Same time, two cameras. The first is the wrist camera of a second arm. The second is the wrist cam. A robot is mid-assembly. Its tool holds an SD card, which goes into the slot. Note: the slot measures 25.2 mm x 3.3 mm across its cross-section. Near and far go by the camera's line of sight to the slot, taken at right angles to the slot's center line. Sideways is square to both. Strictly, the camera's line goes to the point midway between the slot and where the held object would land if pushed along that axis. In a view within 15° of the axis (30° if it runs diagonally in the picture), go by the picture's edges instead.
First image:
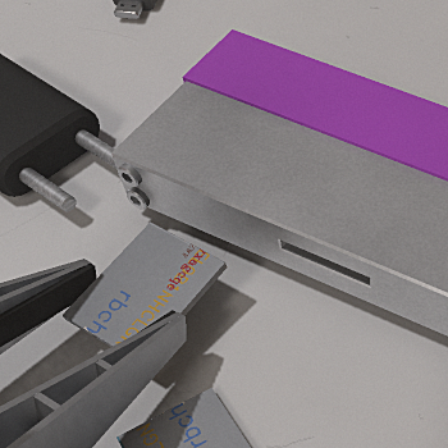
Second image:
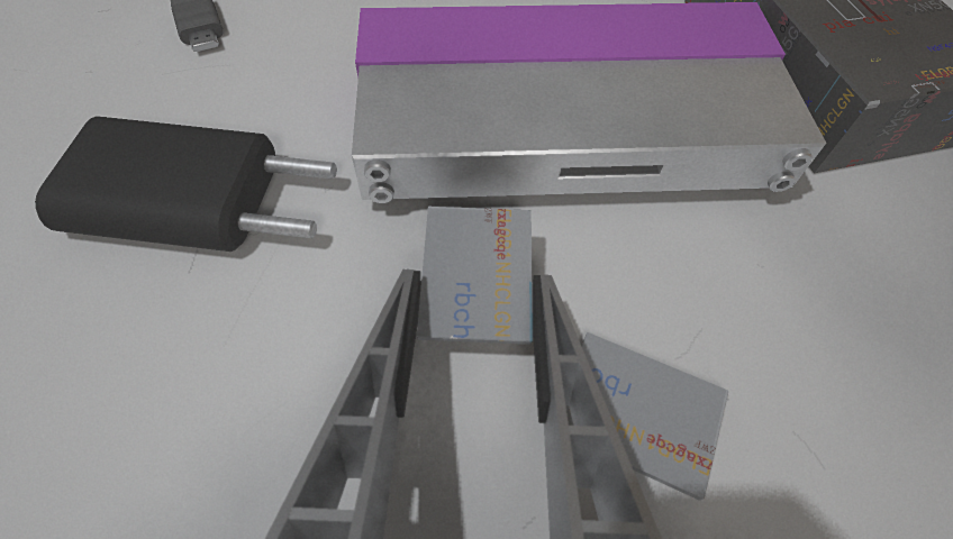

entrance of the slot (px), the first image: (324,263)
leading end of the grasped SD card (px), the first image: (188,244)
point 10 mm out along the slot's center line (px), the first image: (302,291)
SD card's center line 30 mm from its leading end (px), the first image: (106,333)
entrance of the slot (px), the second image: (611,172)
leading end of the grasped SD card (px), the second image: (479,210)
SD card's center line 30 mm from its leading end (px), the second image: (474,331)
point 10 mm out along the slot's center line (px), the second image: (619,204)
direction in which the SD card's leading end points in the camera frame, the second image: [0.04, -0.89, 0.45]
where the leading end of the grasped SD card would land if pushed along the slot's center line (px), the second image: (477,177)
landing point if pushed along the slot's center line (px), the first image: (212,217)
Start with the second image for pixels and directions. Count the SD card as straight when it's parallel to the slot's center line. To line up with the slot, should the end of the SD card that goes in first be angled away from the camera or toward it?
away
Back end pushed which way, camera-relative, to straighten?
Toward the camera.
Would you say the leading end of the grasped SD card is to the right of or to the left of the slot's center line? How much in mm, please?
left, 32 mm
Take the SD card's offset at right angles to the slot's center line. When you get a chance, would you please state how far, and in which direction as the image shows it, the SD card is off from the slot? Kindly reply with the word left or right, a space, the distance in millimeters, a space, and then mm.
left 32 mm
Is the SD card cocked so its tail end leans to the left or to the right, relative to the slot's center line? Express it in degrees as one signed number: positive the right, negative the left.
-6
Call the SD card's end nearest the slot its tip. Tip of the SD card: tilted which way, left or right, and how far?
6° to the right
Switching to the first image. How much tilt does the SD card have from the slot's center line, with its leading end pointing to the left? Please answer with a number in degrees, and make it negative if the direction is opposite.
-1
